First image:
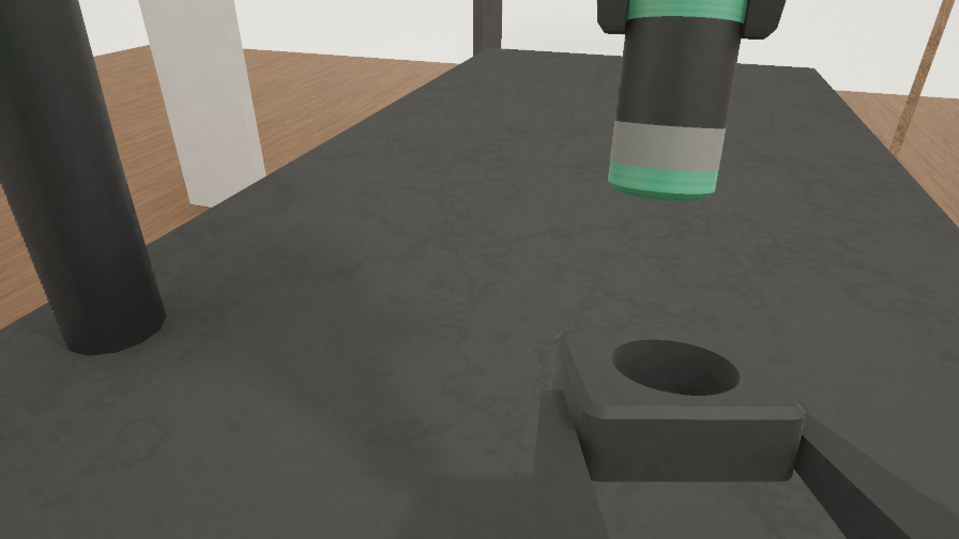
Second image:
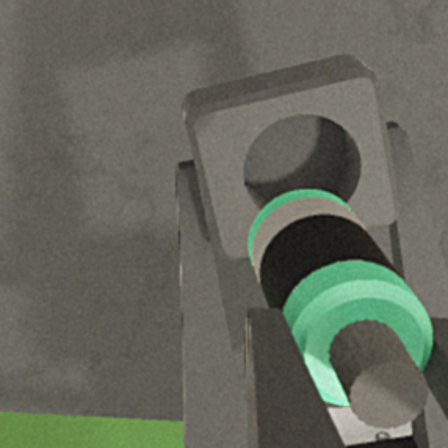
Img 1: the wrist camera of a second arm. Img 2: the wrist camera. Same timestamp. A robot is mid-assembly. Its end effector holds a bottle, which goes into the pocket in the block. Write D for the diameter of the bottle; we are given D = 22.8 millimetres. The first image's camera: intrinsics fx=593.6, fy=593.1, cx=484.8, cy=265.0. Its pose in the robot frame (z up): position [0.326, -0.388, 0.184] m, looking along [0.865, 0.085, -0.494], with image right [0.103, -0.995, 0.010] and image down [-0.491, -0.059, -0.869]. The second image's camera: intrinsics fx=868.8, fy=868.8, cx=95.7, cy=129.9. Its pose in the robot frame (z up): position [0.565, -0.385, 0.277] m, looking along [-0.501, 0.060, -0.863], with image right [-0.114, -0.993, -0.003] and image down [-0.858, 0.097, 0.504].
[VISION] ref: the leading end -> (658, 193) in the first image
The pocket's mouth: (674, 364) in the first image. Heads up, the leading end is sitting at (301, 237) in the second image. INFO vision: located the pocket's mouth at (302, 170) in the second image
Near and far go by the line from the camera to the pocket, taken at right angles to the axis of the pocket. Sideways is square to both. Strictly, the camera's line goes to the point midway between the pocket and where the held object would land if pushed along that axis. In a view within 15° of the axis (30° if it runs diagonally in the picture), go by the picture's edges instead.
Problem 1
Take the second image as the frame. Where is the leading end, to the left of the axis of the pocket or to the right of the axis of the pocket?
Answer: left

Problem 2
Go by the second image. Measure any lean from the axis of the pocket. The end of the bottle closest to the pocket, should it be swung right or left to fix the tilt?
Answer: It should be swung right.

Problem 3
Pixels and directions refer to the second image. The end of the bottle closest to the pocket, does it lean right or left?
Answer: It leans left.

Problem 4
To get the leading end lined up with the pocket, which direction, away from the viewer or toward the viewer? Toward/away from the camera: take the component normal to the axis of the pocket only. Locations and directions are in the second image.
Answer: away

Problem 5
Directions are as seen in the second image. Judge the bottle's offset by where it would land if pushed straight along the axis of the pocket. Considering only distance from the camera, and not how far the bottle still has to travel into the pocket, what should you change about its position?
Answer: Move it farther from the camera
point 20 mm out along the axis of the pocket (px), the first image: (684, 285)
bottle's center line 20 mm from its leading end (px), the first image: (672, 100)
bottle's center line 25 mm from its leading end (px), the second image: (333, 294)
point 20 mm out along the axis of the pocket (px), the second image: (319, 200)
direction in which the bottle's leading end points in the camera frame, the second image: [0.00, -0.29, 0.96]
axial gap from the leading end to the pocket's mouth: 41 mm
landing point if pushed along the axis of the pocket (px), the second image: (269, 169)
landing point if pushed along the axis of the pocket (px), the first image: (639, 360)
